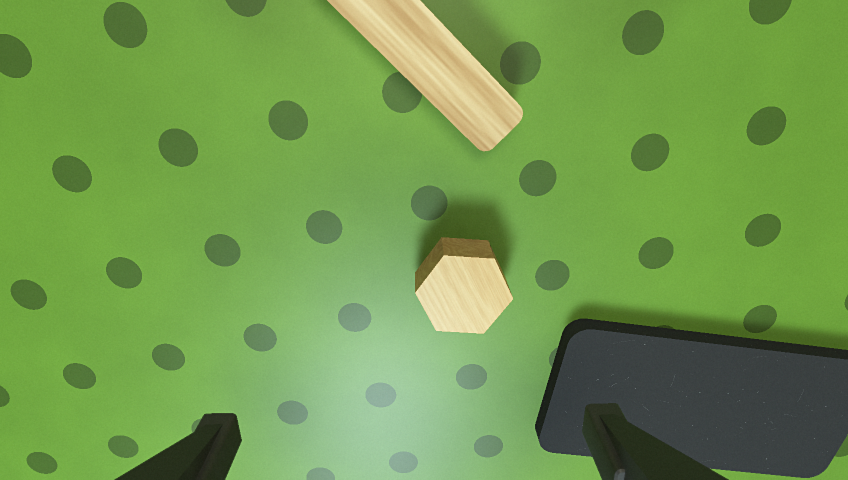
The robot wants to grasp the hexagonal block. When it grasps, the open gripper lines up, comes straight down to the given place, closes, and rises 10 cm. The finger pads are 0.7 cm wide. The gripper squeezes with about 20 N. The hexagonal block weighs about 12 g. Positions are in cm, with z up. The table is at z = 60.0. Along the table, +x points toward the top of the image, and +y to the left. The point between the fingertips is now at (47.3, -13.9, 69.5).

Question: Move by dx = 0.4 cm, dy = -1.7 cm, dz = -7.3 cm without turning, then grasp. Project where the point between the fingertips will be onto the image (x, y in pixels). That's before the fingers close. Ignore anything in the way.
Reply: (456, 279)

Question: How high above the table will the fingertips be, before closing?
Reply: 2.2 cm

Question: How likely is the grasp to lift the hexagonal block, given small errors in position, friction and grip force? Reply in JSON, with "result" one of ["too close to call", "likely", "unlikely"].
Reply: {"result": "unlikely"}

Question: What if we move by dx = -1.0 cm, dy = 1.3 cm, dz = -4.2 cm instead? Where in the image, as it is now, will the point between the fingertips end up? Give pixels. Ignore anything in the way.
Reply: (375, 357)

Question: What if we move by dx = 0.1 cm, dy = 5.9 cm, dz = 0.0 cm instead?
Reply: (183, 422)
